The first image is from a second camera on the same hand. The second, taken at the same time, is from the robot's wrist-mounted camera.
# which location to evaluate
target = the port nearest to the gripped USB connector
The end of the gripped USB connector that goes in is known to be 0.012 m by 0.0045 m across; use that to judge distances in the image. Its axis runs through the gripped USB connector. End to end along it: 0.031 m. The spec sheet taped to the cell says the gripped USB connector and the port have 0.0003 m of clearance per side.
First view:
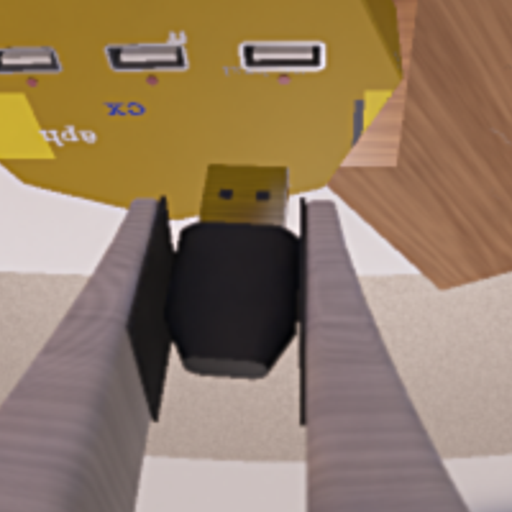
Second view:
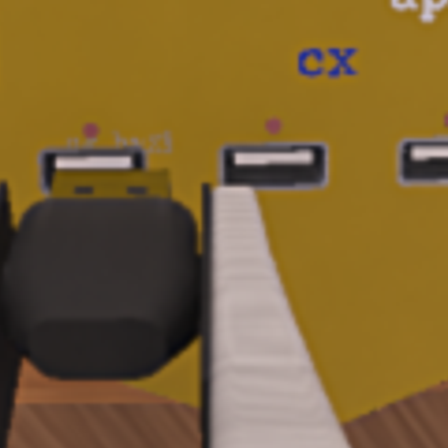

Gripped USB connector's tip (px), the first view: (249, 174)
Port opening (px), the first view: (282, 56)
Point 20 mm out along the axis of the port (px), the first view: (276, 155)
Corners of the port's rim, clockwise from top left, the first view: (242, 44), (321, 44), (321, 67), (245, 67)
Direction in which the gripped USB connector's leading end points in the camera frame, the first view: [0.05, -0.72, 0.69]
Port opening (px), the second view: (93, 171)
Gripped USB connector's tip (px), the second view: (113, 188)
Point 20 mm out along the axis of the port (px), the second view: (76, 228)
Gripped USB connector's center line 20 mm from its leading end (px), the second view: (103, 279)
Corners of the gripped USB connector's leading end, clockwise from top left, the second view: (55, 169), (170, 167), (171, 207), (57, 208)
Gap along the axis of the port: 20 mm
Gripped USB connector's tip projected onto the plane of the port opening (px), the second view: (125, 136)
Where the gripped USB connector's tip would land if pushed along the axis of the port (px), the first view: (258, 75)
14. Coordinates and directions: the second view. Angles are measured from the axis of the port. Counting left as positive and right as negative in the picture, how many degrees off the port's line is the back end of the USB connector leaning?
-3°
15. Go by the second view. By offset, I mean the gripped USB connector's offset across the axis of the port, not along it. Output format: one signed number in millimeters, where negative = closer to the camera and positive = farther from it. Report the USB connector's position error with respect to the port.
-6
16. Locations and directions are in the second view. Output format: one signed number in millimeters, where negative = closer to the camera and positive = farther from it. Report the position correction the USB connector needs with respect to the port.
6
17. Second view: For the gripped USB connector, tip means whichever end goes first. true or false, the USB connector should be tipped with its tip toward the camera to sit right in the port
false
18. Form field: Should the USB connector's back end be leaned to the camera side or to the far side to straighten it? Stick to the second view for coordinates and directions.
The back end should be leaned 4° to the camera side.
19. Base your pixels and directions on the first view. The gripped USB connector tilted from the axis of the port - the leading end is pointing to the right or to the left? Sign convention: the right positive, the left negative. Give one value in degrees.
2
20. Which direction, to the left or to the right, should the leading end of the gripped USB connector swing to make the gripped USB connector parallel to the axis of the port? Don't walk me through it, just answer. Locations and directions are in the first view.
Left
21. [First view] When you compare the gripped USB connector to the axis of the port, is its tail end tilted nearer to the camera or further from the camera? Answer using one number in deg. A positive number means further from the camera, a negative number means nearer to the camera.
-5
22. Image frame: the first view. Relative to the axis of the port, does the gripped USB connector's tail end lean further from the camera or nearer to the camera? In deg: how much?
Nearer, 5 degrees
